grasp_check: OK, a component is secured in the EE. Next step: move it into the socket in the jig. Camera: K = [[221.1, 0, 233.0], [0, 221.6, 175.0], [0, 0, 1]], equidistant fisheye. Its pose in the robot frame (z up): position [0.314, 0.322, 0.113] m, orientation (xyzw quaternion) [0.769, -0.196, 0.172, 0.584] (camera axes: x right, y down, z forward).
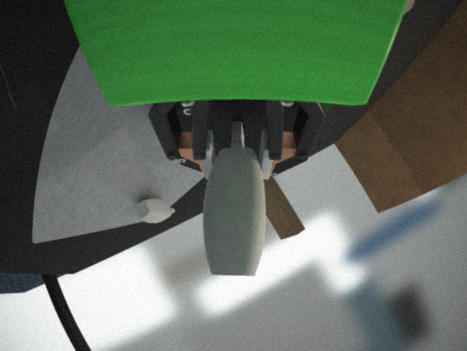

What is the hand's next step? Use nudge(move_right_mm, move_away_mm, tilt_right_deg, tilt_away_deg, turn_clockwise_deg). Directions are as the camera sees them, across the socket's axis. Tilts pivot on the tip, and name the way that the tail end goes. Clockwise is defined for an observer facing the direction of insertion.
nudge(-1.0, 6.1, 0, 0, 23)
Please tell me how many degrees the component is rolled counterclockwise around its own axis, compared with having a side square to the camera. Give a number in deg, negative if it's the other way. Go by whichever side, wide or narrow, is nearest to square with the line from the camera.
7.8
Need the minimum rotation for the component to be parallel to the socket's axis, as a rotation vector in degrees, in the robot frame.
[0, 0, 0]
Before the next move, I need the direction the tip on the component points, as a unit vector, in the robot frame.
[0.50, -0.22, -0.84]
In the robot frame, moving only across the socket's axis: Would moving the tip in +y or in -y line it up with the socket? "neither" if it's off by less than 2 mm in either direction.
-y
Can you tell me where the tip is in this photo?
(238, 129)
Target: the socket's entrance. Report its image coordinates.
(236, 132)
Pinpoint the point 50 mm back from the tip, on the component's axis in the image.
(236, 201)
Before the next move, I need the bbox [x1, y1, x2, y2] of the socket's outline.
[229, 124, 245, 140]
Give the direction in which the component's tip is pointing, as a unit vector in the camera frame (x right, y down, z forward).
[0.03, -0.89, 0.45]
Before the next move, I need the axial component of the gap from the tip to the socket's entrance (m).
0.0020 m
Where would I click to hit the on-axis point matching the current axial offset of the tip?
(236, 134)
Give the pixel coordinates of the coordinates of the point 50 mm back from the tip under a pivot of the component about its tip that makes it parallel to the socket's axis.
(236, 201)
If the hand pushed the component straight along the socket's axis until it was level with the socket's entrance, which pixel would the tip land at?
(238, 127)
